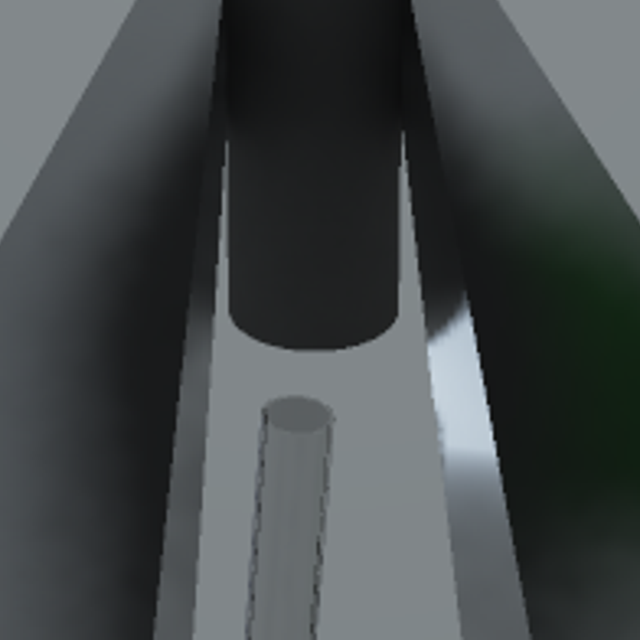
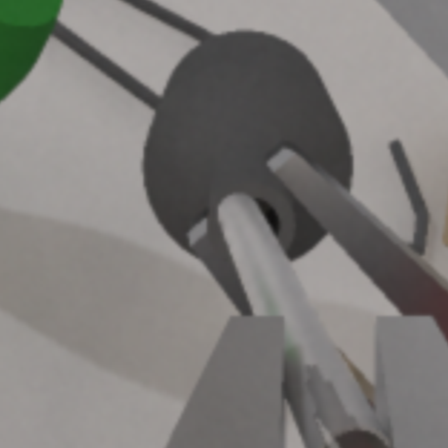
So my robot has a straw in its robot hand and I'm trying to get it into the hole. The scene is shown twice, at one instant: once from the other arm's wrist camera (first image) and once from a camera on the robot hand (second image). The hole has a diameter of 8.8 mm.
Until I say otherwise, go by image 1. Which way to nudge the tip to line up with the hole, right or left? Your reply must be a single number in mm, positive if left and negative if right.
-1.2
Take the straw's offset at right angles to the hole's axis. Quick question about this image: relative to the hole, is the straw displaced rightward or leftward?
It's displaced leftward.
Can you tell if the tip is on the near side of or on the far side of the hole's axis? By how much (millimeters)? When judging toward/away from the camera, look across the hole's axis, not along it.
4.2 mm to the far side
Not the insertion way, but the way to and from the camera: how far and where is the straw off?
4.2 mm too far from the camera
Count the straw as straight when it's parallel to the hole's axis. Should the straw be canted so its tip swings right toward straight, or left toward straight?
Left
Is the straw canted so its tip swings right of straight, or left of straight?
Right
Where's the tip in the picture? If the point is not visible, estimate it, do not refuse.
x=297, y=414
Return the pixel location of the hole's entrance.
x=313, y=306
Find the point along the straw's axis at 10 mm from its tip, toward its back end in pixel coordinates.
x=289, y=522
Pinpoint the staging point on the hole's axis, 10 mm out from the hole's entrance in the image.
x=313, y=419
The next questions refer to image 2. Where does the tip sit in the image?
x=238, y=214
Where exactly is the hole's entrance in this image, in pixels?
x=251, y=225
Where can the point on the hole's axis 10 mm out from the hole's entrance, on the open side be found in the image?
x=251, y=238
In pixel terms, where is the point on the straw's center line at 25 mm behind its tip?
x=251, y=241
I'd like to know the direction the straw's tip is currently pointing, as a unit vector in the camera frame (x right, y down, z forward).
[-0.10, -0.11, 0.99]
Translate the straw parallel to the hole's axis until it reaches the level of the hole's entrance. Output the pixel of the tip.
x=238, y=200
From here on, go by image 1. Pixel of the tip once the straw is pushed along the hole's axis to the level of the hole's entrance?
x=298, y=280
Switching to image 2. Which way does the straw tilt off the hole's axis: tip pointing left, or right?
Left
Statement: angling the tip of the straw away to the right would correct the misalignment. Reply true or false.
true
